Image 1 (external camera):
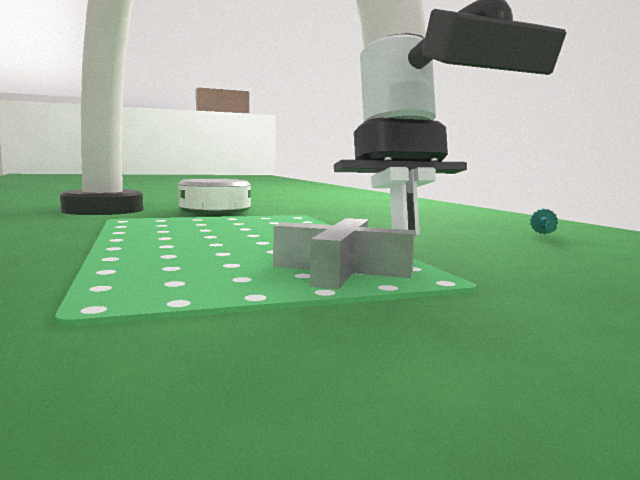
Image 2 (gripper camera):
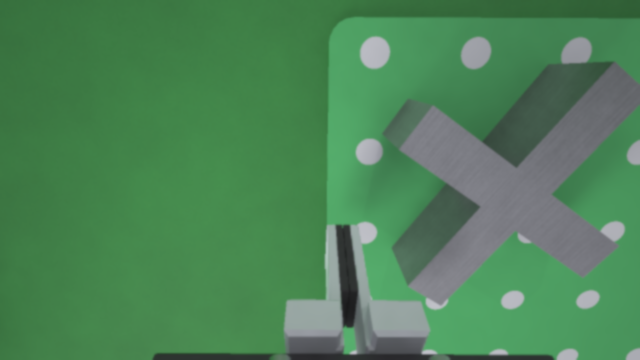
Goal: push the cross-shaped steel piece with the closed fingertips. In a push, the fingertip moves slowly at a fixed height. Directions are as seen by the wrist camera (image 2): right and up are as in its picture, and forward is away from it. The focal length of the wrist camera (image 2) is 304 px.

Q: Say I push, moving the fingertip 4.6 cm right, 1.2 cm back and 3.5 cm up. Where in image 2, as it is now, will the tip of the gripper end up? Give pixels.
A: [481, 145]

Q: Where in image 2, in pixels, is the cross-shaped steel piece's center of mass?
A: [493, 186]

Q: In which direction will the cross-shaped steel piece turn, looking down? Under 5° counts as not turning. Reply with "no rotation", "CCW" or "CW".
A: CW
